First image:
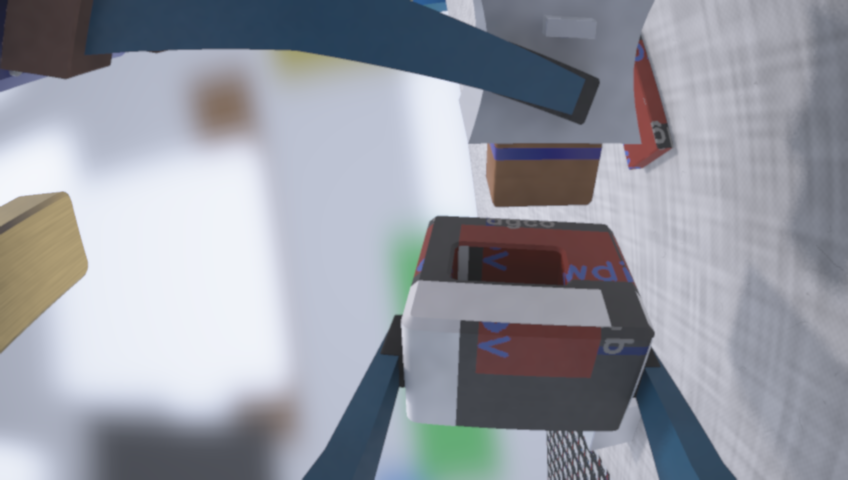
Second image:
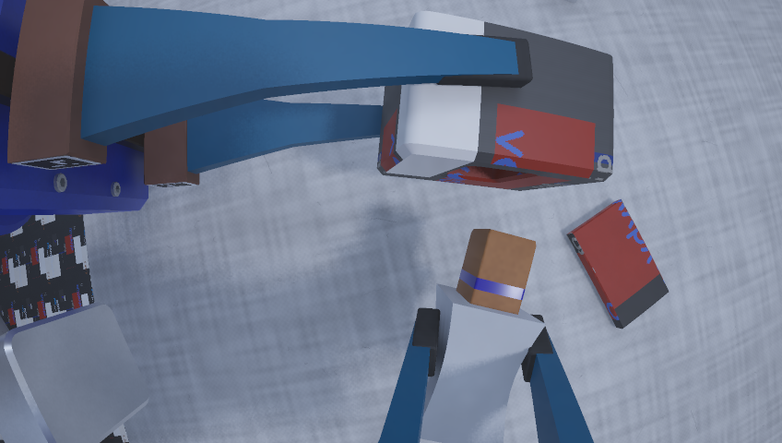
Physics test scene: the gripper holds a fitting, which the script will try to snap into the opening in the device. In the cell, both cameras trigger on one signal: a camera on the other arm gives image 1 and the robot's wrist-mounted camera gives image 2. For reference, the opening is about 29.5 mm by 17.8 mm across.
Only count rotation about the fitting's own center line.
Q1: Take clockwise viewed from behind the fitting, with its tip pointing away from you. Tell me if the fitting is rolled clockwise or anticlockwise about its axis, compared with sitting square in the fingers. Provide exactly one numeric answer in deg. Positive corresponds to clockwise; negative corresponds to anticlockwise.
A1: 8
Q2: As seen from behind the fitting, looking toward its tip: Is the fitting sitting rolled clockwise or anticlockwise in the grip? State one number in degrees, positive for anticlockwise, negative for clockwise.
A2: -8
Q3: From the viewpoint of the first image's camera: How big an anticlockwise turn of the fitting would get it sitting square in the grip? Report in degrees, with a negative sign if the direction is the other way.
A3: 8
